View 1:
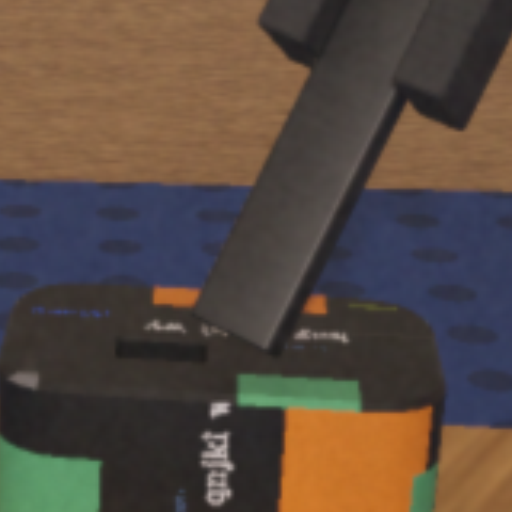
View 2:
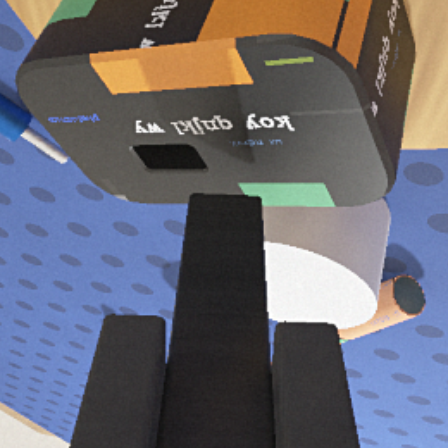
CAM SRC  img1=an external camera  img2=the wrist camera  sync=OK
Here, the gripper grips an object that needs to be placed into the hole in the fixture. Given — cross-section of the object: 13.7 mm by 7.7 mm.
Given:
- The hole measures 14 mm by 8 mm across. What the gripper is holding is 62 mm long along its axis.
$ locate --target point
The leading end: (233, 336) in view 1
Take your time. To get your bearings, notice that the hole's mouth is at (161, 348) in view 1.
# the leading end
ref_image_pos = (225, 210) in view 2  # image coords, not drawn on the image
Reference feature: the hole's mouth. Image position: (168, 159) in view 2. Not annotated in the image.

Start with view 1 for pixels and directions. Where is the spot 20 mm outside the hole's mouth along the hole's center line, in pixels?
(167, 226)
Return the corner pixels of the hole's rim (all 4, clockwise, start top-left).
(117, 336), (207, 341), (206, 361), (114, 356)
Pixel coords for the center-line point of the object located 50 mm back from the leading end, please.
(385, 33)
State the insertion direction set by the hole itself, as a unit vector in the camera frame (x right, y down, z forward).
[0.00, 0.94, 0.35]
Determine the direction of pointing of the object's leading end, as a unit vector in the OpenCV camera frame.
[-0.44, 0.90, 0.04]
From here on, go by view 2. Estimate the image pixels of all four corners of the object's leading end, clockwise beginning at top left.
(191, 193), (259, 196), (257, 227), (191, 224)
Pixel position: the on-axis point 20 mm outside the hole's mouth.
(131, 249)
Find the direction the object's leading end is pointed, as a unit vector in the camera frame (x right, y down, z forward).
[0.02, -0.41, 0.91]
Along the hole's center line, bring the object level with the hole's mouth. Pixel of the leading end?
(233, 184)
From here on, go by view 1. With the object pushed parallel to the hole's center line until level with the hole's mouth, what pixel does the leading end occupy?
(231, 374)
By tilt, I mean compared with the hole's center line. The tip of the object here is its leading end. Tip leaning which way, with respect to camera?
Toward the camera.
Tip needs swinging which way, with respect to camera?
Away from the camera.
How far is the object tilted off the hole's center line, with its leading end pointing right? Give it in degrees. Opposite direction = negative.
-23
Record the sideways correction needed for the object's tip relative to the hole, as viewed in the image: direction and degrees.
Right, 23°
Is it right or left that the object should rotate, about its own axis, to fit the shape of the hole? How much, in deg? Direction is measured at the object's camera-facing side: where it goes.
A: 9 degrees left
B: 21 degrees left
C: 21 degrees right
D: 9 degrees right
C
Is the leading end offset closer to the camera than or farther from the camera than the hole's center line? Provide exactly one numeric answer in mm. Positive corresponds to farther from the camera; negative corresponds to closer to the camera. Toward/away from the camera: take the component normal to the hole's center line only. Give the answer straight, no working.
-8.3
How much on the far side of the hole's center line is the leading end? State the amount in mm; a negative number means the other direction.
-8.3
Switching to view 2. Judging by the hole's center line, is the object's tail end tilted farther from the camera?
no
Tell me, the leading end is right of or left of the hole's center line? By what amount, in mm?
right, 13.5 mm
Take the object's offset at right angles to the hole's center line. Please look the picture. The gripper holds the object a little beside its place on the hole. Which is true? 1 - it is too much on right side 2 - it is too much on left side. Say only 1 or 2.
1
